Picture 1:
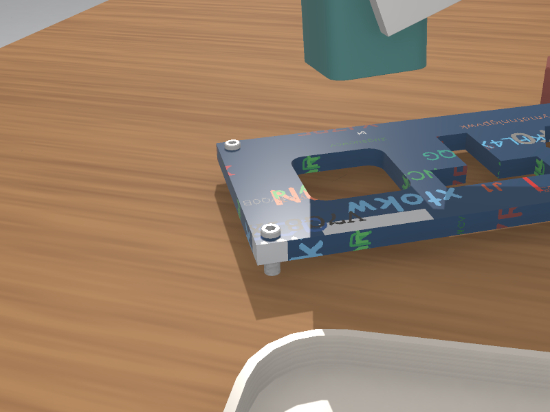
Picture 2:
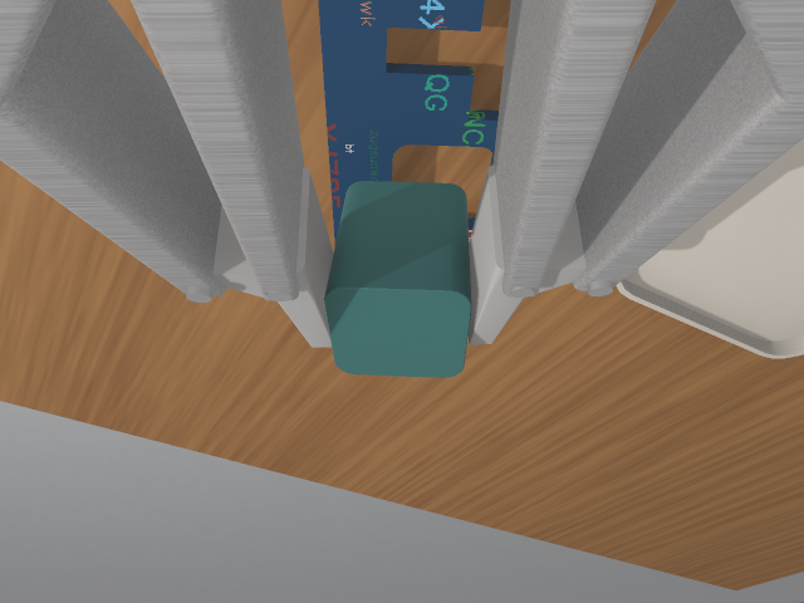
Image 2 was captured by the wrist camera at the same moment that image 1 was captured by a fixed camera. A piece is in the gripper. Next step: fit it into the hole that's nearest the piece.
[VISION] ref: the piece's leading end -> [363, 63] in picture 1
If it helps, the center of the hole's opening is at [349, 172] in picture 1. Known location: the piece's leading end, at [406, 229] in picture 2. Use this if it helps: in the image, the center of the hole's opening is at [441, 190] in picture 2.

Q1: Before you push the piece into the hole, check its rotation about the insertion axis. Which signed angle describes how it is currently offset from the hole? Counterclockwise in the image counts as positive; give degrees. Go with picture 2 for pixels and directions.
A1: +2.8°

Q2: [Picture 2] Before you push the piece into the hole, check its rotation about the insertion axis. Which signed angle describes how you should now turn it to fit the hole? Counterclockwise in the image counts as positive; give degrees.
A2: -2.8°
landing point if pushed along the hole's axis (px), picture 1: [361, 154]
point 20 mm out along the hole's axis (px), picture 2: [444, 225]
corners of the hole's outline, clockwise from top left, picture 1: [287, 158], [379, 146], [416, 188], [313, 202]
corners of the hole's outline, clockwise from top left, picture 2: [393, 144], [498, 147], [482, 230], [390, 228]
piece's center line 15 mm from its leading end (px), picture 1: [362, 19]

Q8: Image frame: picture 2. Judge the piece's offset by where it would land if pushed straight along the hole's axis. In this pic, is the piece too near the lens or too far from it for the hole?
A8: Too near

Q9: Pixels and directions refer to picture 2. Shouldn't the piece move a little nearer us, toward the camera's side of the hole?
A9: No

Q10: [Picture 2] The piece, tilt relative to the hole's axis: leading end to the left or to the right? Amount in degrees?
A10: 4.0° right
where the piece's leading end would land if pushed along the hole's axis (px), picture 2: [404, 167]
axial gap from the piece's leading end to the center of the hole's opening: 34.1 mm
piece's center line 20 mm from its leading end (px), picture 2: [403, 276]

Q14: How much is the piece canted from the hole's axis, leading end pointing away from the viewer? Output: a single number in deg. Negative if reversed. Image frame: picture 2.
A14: -1.1
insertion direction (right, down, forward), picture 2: [-0.03, -0.73, 0.69]
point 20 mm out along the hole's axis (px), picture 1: [350, 118]
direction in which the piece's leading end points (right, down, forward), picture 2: [0.04, -0.74, 0.67]

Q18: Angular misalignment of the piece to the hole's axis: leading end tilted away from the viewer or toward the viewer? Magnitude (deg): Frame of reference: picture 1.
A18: 3.1° toward
